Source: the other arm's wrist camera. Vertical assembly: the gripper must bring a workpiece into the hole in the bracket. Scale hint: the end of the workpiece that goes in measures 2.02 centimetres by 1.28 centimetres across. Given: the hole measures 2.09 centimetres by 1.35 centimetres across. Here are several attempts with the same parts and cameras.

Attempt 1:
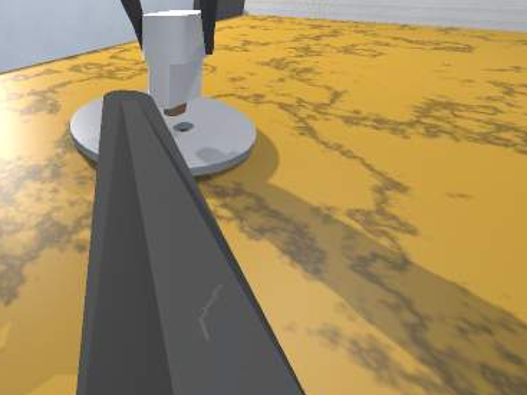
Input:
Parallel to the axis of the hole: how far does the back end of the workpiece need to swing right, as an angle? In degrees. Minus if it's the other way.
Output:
+2.9

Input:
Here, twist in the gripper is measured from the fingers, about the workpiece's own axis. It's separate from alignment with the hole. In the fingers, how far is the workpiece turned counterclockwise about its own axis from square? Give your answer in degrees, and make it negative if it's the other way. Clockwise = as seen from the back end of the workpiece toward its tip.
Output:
-20.1

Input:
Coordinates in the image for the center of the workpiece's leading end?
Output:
[174, 112]

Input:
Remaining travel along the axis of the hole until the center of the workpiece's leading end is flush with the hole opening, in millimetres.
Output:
17.9 mm

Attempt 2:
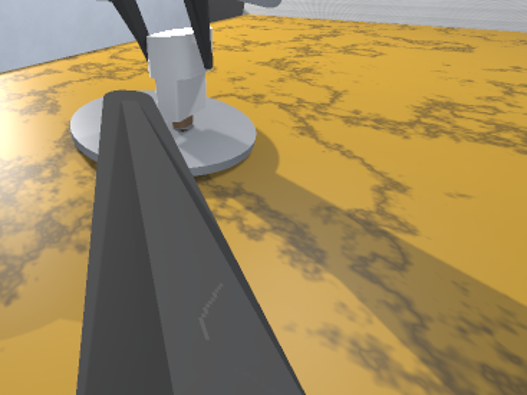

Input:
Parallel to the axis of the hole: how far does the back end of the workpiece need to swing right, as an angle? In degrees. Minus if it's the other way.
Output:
+7.2

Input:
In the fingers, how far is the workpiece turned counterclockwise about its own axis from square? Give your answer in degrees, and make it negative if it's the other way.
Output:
-10.3

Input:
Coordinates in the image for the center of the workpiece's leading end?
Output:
[182, 124]

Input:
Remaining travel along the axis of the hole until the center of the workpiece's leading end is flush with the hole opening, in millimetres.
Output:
3.8 mm

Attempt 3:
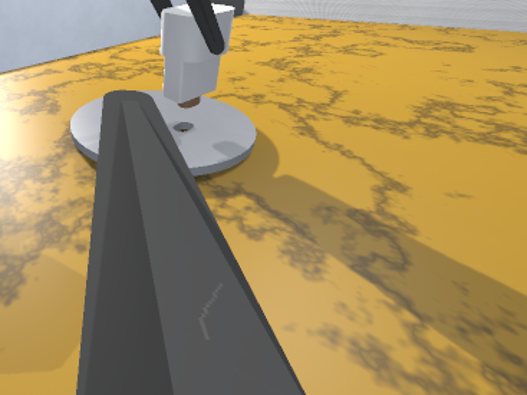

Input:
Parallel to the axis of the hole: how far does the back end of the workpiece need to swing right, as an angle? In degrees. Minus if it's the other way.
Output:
+0.4

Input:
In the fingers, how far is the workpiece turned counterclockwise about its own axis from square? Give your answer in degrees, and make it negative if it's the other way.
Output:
+10.4

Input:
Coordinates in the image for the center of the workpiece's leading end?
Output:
[188, 103]

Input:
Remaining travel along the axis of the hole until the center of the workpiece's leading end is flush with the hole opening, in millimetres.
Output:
19.5 mm

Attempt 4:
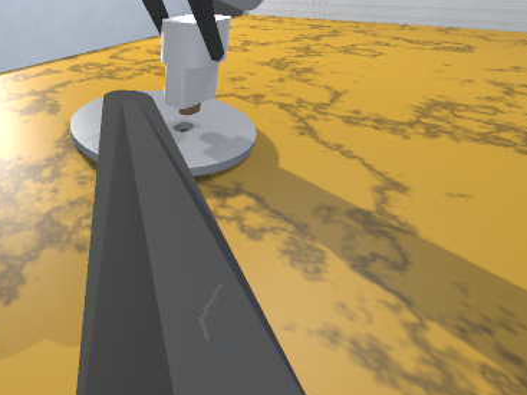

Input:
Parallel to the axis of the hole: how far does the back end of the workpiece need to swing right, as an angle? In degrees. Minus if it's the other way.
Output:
+1.6

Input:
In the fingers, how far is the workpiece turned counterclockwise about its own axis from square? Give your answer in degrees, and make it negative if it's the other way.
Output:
0.0

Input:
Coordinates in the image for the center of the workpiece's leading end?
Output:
[189, 111]

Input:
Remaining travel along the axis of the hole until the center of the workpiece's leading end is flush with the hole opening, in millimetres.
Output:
12.2 mm

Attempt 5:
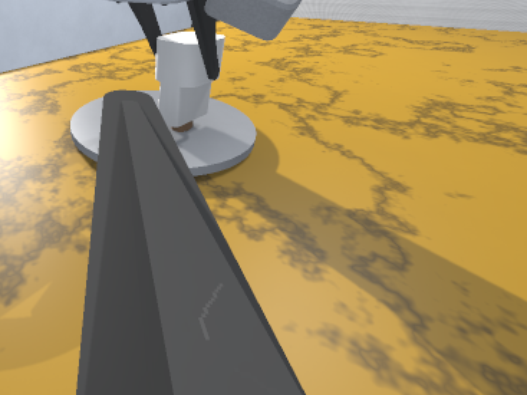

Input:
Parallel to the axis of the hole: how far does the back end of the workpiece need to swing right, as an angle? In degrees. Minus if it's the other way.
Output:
0.0

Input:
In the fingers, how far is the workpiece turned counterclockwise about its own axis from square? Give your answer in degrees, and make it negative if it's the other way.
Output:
-4.8

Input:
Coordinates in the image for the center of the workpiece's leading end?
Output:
[181, 127]

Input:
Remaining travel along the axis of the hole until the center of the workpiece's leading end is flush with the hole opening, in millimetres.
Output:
0.1 mm

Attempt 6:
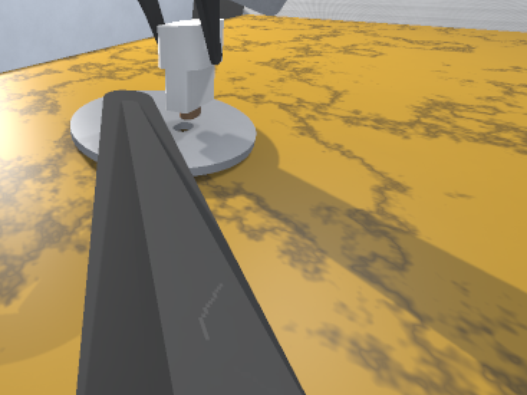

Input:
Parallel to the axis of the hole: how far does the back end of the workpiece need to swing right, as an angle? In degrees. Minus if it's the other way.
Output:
+5.5

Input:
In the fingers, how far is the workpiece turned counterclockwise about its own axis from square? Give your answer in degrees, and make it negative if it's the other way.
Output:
0.0

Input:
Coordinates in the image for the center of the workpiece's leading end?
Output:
[190, 116]

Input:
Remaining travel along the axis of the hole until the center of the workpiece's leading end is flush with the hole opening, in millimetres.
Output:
9.8 mm

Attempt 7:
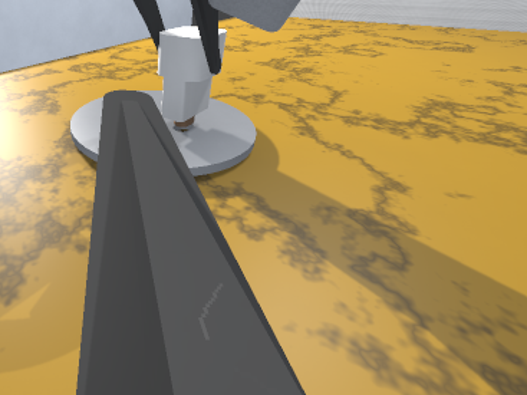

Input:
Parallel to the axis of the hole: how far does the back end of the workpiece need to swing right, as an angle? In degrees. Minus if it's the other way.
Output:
0.0

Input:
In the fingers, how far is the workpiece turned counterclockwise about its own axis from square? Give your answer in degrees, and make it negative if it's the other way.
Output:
0.0

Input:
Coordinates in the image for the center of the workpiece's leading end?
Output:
[184, 122]

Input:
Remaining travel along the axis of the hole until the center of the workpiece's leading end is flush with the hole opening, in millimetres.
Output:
3.7 mm

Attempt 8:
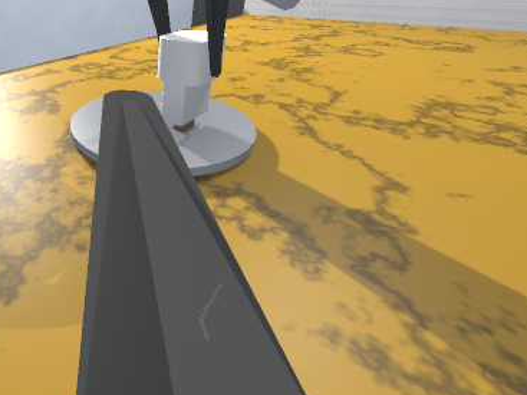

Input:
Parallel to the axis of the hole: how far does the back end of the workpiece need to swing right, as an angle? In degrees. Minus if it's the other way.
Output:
-0.1

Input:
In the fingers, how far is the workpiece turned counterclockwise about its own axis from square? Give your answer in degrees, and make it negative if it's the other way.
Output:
0.0

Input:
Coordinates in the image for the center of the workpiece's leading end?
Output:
[183, 125]

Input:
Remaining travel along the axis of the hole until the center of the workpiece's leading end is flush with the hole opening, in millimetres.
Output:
0.9 mm
